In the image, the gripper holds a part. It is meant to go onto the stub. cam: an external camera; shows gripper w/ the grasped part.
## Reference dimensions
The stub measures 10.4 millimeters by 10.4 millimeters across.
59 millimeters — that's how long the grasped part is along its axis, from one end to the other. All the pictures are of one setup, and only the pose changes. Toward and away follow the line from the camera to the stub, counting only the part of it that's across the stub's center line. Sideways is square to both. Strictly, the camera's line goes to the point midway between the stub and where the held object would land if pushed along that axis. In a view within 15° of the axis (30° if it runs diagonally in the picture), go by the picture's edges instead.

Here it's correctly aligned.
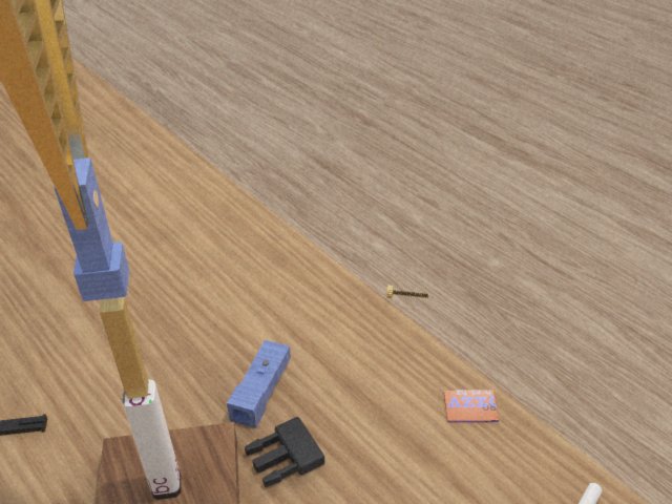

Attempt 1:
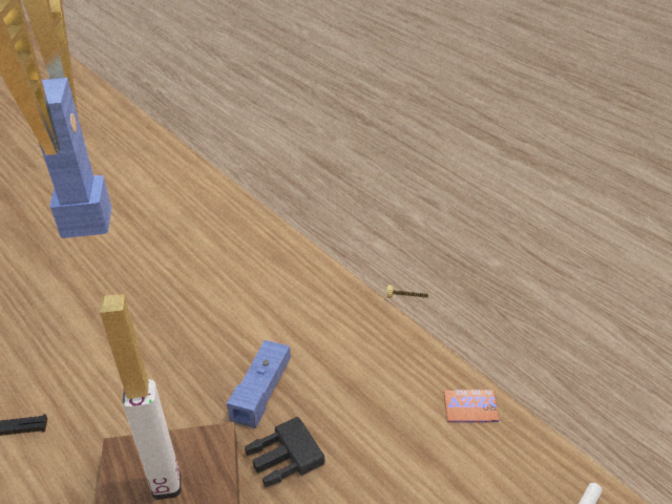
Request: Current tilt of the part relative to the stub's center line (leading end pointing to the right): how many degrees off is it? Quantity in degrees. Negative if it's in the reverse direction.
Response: 0

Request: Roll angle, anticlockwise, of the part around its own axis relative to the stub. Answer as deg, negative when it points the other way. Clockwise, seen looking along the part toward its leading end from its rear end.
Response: 0

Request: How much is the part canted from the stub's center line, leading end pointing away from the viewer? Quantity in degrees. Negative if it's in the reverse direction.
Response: 0
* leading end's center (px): [86, 222]
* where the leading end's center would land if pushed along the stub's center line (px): [110, 300]
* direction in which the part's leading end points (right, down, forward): [0.03, 0.76, 0.65]

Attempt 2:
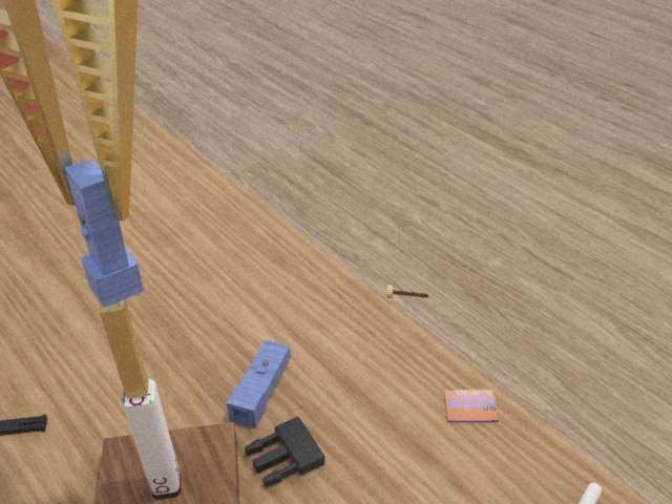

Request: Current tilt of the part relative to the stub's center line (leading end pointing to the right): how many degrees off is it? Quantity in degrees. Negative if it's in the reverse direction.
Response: -1

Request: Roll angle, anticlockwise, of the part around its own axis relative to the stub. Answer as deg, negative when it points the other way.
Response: 27

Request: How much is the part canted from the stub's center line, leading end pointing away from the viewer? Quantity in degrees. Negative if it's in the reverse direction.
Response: -2
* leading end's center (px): [116, 288]
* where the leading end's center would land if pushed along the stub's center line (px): [119, 298]
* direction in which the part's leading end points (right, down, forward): [0.02, 0.79, 0.61]

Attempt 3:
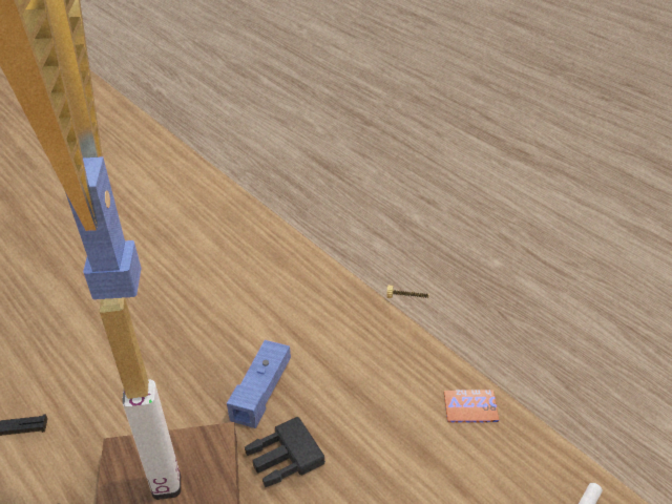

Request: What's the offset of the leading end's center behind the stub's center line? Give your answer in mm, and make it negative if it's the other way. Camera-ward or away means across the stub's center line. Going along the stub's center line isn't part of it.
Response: -4

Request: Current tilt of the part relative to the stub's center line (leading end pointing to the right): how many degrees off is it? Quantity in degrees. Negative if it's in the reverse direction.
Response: 0

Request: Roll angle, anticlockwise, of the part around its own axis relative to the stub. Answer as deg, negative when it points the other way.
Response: -4

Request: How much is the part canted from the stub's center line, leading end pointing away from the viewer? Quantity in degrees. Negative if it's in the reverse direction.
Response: 2
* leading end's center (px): [117, 283]
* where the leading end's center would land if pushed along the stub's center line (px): [123, 303]
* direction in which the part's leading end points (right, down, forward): [0.02, 0.74, 0.67]

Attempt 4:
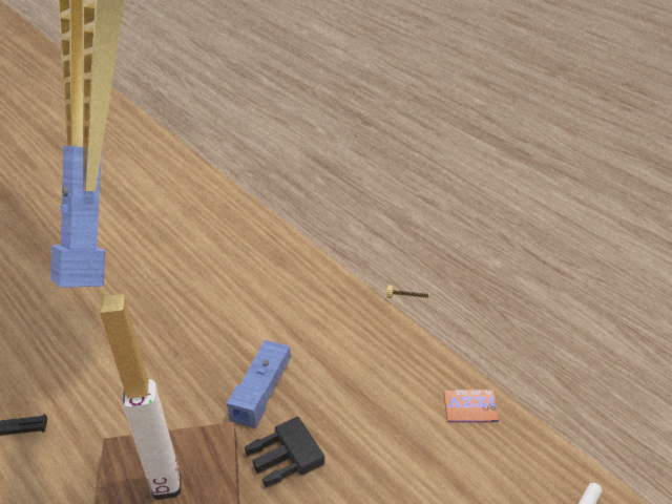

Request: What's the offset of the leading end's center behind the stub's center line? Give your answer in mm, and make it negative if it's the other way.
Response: 8

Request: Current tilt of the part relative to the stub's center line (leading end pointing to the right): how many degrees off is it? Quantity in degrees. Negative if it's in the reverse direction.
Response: -19

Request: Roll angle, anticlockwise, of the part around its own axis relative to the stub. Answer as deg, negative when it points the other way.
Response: 24

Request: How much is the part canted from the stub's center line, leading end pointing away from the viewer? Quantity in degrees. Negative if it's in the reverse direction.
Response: -29
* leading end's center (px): [77, 283]
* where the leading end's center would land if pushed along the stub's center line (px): [81, 297]
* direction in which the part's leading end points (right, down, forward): [-0.07, 0.99, 0.11]

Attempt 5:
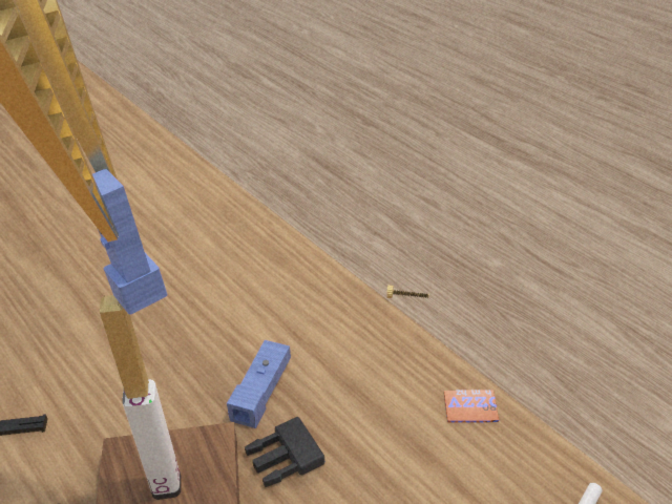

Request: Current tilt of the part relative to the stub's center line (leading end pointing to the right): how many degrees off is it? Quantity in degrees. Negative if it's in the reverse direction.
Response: 3

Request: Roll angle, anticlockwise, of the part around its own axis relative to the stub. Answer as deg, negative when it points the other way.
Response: 29

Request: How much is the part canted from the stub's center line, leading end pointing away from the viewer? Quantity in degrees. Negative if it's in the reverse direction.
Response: -4
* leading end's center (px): [140, 295]
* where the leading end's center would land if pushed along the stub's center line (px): [141, 297]
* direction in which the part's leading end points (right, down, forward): [0.11, 0.79, 0.61]

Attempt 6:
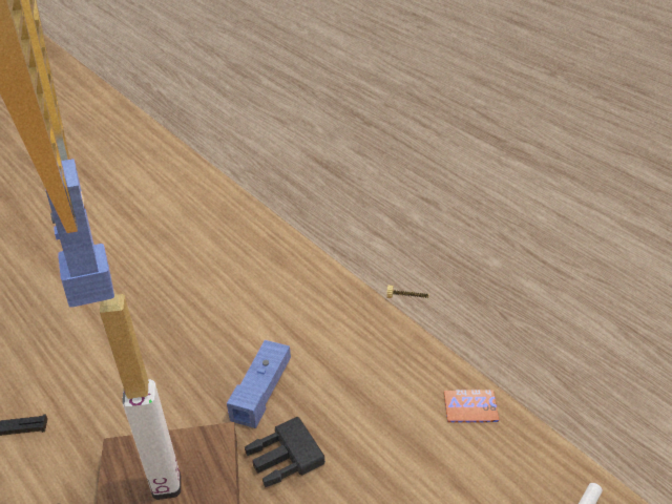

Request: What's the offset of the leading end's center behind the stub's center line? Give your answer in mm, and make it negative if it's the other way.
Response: -3

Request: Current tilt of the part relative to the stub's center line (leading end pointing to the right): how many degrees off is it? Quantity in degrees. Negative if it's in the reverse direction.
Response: -2

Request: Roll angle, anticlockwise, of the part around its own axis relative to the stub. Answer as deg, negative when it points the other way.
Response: 12
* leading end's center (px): [90, 288]
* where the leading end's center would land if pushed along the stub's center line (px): [96, 308]
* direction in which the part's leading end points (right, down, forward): [-0.02, 0.76, 0.65]

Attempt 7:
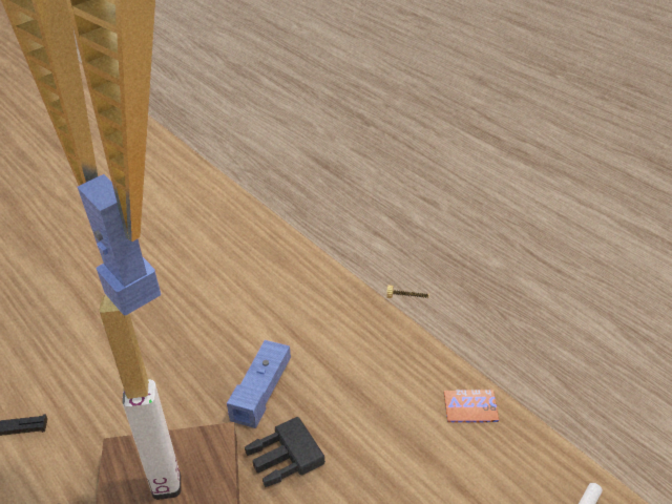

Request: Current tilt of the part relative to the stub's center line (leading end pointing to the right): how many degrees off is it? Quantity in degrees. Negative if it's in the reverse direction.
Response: 1

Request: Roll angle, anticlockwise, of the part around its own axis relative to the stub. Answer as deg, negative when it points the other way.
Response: 33

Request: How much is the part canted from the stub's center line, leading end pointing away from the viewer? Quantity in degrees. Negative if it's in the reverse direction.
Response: 5
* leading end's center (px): [132, 293]
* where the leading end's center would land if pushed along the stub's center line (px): [134, 298]
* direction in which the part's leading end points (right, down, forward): [0.01, 0.70, 0.71]
